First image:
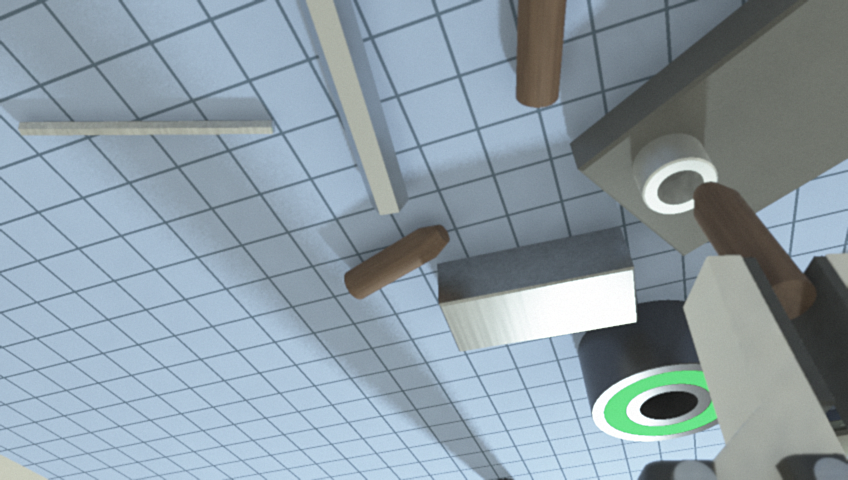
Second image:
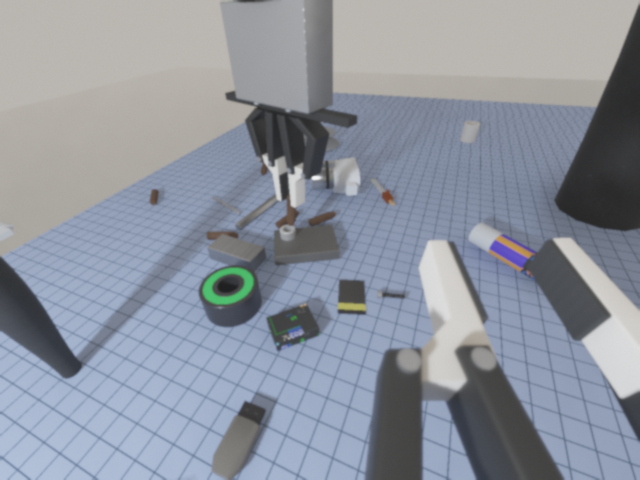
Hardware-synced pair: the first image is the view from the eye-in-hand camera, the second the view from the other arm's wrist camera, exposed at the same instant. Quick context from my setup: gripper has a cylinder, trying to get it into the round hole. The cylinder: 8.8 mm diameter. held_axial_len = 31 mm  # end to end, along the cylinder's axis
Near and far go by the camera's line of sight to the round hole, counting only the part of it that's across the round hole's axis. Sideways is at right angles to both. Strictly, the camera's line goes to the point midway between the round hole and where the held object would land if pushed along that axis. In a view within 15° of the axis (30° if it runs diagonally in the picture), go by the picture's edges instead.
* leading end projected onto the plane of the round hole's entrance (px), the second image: [291, 228]
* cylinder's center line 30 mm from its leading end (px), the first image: [781, 296]
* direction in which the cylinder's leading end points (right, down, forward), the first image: [0.00, -0.61, 0.79]
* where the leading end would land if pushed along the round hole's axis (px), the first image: [698, 177]
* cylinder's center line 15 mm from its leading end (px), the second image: [291, 210]
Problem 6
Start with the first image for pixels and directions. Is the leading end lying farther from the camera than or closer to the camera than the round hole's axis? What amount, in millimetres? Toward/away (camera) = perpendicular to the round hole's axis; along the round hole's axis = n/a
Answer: 0 mm
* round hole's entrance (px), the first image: [680, 188]
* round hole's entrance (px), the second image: [287, 229]
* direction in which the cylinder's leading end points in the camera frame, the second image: [-0.05, 0.85, 0.52]
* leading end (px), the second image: [291, 224]
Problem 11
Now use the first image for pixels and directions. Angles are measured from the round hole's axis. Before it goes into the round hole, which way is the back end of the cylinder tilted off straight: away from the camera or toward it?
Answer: The back end is tilted 6° toward the camera.
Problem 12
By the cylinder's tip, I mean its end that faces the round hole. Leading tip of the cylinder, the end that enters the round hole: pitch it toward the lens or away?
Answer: Toward the lens
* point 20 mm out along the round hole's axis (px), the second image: [285, 211]
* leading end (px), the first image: [706, 192]
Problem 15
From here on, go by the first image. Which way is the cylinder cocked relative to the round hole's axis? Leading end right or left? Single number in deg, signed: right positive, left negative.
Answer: -4
